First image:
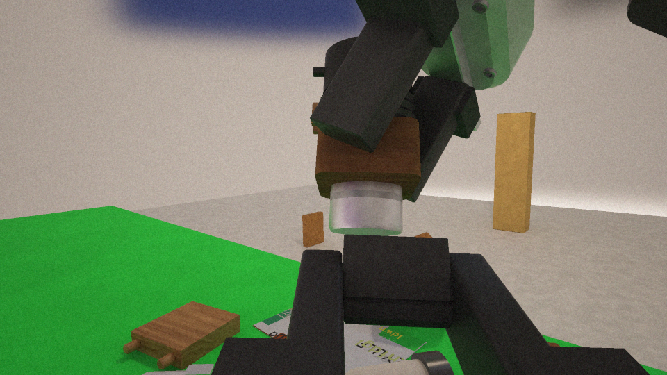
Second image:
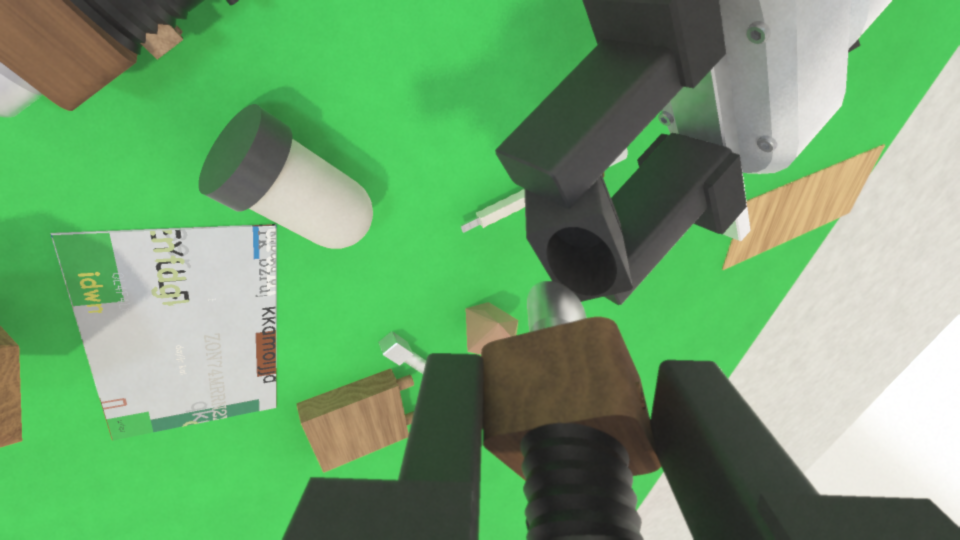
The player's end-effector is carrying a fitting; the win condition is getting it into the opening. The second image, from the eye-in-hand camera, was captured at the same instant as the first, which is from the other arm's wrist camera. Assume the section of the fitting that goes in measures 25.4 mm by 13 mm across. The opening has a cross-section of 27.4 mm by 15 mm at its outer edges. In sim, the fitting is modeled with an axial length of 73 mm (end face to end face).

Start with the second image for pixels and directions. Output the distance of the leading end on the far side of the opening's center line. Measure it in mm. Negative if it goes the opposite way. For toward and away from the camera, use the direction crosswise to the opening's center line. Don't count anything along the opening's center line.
10
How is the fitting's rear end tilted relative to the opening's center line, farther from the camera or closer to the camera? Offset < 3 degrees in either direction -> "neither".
neither
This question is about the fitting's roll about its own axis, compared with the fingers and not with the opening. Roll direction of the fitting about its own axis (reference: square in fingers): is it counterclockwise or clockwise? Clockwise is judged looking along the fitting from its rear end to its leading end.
Counterclockwise
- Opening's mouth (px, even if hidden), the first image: (392, 243)
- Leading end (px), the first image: (365, 232)
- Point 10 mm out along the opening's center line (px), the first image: (391, 212)
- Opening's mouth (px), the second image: (582, 264)
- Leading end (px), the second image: (556, 308)
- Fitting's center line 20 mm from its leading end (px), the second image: (566, 382)
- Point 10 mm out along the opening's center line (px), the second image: (586, 298)
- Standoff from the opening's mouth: 6 mm
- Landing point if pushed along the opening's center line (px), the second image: (555, 290)
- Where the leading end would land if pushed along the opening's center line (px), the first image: (365, 248)
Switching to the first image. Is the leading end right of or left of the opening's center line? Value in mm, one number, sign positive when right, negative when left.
-9
